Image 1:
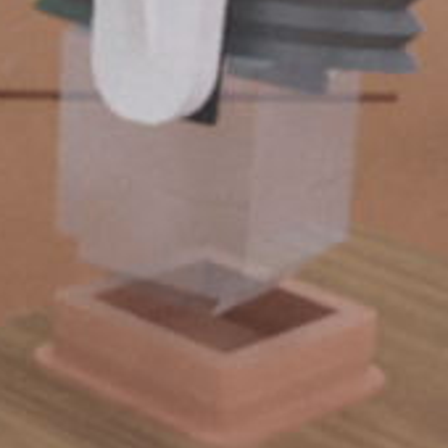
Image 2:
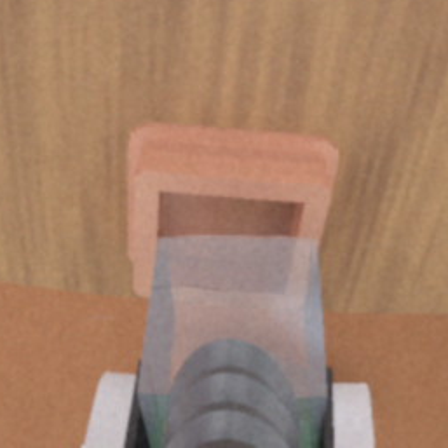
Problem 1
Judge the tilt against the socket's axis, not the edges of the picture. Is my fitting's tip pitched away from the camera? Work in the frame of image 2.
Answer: No.
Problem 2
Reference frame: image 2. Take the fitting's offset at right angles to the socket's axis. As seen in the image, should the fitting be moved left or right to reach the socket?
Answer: Left
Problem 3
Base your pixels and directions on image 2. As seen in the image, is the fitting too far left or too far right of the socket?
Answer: Too far right
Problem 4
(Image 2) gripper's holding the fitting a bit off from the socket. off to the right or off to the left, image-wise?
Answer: to the right
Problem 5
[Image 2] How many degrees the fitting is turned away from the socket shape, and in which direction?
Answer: 6° counterclockwise
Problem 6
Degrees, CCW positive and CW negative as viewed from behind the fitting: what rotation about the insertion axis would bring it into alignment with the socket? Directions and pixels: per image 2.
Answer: -6°
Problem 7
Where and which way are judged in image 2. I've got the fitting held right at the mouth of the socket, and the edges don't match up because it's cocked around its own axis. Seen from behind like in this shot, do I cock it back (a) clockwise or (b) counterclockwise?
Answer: a
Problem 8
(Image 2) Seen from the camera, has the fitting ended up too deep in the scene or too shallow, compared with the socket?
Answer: Too deep
